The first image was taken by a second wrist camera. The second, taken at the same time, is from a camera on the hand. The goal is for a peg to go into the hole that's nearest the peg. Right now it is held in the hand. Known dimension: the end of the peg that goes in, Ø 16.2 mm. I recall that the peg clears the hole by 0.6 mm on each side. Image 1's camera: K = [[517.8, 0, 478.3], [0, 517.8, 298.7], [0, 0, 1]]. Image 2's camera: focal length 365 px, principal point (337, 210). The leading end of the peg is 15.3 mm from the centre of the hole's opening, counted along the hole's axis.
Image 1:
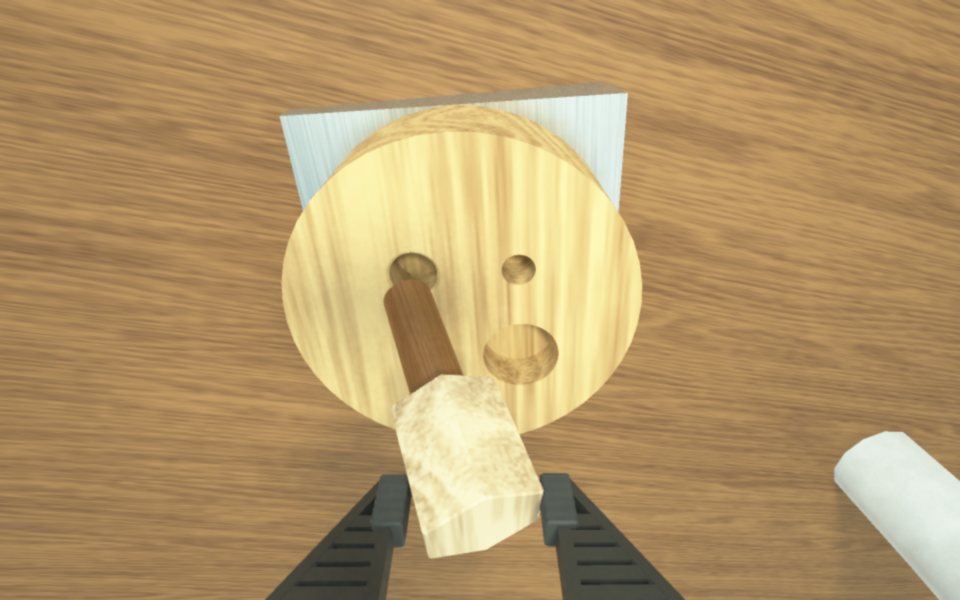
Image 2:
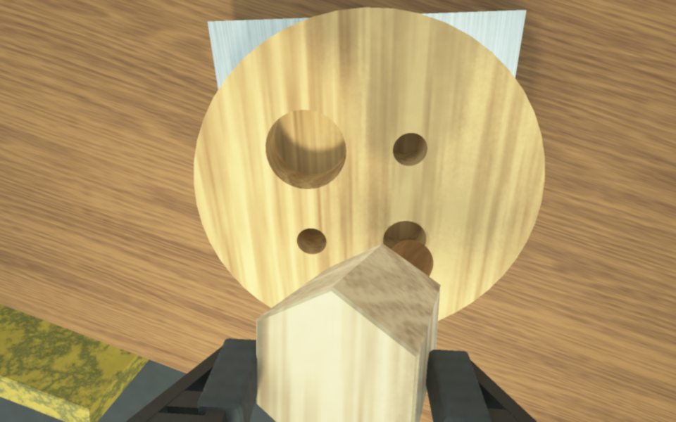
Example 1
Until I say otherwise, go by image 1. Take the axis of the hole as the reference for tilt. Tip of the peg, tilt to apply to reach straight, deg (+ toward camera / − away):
-10°
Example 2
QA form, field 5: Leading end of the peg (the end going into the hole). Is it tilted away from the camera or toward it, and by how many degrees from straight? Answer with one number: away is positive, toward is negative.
-10°
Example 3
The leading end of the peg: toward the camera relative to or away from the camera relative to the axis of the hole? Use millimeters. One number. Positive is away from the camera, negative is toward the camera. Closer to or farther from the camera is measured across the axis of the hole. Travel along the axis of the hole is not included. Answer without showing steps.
0.3
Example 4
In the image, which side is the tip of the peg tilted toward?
Left
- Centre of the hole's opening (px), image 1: (413, 275)
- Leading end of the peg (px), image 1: (407, 298)
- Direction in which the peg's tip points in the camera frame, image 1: [-0.32, -0.69, 0.65]
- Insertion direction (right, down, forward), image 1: [0.00, -0.51, 0.86]
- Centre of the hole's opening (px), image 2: (404, 241)
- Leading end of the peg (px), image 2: (410, 261)
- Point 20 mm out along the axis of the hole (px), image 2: (411, 269)
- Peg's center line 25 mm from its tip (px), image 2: (396, 283)
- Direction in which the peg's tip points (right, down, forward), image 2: [0.36, -0.13, 0.92]
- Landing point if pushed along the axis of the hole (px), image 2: (405, 241)
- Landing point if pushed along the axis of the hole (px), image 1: (412, 276)
